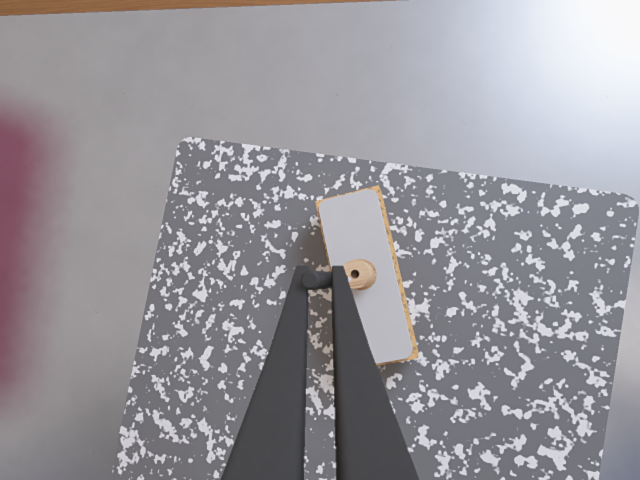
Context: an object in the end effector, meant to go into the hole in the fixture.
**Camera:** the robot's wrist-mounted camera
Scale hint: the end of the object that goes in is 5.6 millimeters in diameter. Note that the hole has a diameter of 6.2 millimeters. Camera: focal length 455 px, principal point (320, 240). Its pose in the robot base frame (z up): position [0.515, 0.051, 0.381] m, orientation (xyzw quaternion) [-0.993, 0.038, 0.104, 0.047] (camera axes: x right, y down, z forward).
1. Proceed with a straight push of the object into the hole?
Not yet. Shift the object 0.0032 m left and 0.0039 m toward the top of the picture. Then push it straight in.
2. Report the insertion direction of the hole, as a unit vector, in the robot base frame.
[0.00, 0.00, -1.00]
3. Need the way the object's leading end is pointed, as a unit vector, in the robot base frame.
[0.00, 0.00, -1.00]
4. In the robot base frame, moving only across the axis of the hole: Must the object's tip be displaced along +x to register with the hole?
No
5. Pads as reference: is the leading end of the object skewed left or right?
Right
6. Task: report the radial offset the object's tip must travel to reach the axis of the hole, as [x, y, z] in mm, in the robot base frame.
[-2.9, 4.1, 0.0]
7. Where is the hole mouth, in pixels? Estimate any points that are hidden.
(354, 274)
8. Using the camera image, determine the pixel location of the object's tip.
(350, 279)
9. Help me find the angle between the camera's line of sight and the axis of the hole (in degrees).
8°
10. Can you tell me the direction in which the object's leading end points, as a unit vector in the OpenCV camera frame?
[0.21, 0.08, 0.97]
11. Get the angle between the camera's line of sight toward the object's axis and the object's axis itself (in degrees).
8°
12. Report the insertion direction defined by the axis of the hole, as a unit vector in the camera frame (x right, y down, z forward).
[0.21, 0.08, 0.97]
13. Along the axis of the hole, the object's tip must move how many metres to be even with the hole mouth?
Can't tell exactly from nearly end-on: probably 0.0180 to 0.0500 m. A look from the side would help.
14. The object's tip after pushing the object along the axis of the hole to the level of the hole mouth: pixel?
(359, 279)
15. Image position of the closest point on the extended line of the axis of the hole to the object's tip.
(345, 273)
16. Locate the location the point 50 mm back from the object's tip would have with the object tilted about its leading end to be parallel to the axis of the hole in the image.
(335, 279)
